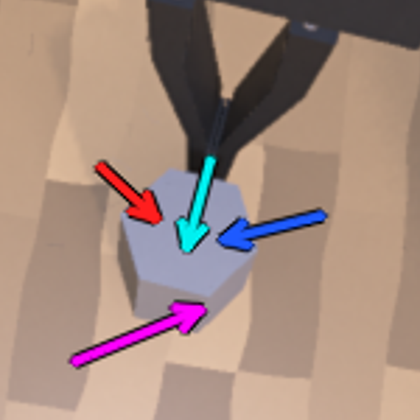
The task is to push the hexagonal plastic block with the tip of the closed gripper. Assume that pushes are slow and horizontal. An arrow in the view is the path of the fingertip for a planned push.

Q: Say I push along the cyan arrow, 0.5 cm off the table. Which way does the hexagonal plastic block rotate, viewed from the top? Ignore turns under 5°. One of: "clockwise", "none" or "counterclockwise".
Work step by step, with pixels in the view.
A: The push goes from (210, 159) to (187, 246).
In the view, it goes mostly down.
The center of mass is at (184, 253). Projected to the push's height, it's at (181, 268).
The push's line passes through the center of mass.
Pushing down, through the center of mass, slides it with almost no turn.
Answer: none
